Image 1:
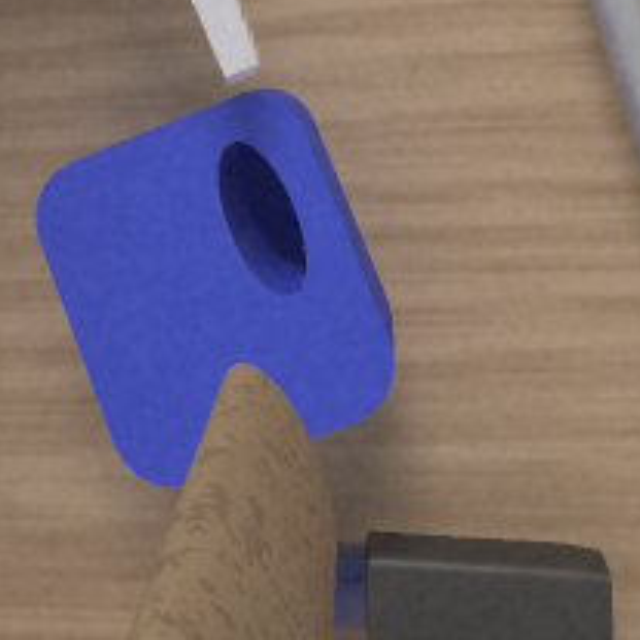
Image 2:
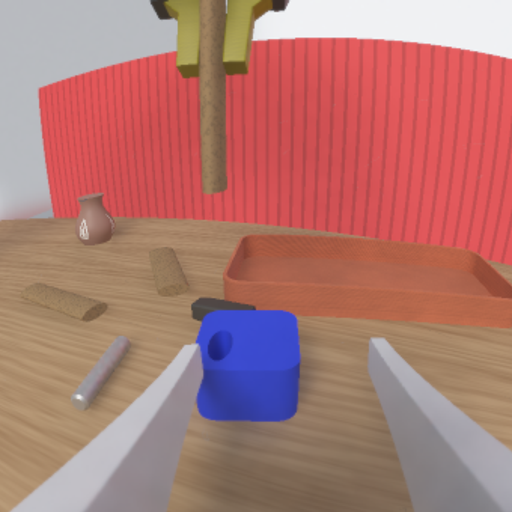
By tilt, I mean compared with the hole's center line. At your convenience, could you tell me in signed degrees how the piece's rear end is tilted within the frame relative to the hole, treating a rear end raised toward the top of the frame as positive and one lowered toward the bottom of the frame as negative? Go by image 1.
-2°
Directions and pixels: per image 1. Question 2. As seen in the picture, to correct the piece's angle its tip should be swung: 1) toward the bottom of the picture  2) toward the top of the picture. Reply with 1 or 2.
1
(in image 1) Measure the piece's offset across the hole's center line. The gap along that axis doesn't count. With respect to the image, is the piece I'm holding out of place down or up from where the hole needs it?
down
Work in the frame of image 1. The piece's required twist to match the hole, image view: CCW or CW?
CCW
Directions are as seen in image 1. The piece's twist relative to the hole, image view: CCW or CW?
CW
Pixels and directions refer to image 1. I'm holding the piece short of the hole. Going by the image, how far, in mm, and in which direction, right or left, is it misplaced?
8.1 mm, right
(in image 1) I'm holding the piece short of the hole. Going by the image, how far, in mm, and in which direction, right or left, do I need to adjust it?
8.1 mm, left
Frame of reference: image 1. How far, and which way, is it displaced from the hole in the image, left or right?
8.1 mm right
